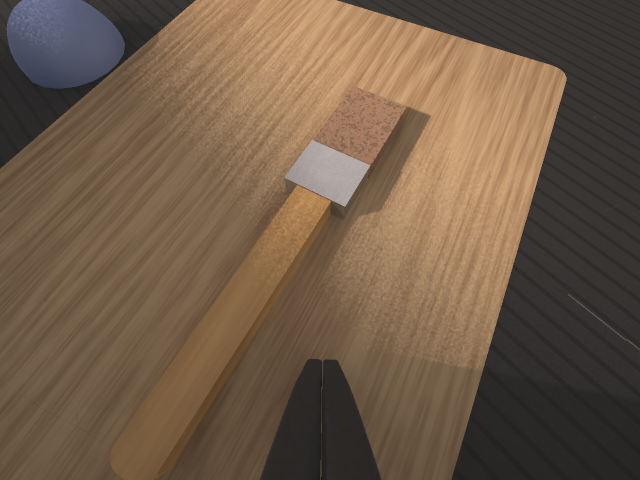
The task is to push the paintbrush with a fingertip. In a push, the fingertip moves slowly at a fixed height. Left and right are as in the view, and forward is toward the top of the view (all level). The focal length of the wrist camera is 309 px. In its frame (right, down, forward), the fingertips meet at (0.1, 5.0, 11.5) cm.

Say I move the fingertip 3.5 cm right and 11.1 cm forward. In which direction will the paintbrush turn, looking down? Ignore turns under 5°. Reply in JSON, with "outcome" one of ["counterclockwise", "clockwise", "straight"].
{"outcome": "straight"}

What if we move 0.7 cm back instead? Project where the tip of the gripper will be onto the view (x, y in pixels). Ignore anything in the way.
(322, 393)
